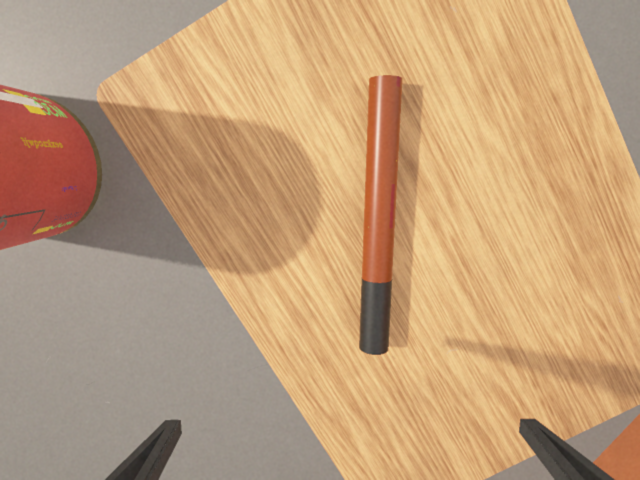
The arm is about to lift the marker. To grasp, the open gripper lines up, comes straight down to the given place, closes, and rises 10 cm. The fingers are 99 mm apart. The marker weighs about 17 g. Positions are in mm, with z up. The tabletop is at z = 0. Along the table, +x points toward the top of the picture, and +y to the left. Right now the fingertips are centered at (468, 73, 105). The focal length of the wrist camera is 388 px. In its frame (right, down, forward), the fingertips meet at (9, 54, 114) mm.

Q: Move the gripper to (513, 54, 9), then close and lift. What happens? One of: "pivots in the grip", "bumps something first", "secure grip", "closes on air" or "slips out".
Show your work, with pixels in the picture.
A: Open fingertips: (277, 223) and (468, 223)
Their height above the table: 9 mm
Way in: clear.
The fingers overlap it by 8 mm from their tips.
Width at the pads: 15 mm
Once gripped, the pads press on it about 5° from head-on.
Weight: about 17 g
Center of mass: (379, 223), 0 mm horizontally from the middle of where it's gripped
The pads can hold that.
Answer: secure grip

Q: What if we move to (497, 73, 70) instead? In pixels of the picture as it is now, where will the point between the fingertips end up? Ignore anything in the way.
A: (343, 292)

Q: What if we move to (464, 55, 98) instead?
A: (406, 421)

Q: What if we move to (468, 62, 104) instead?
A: (388, 421)

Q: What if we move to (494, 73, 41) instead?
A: (339, 276)

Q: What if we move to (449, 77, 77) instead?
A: (334, 420)

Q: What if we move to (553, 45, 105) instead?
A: (470, 123)
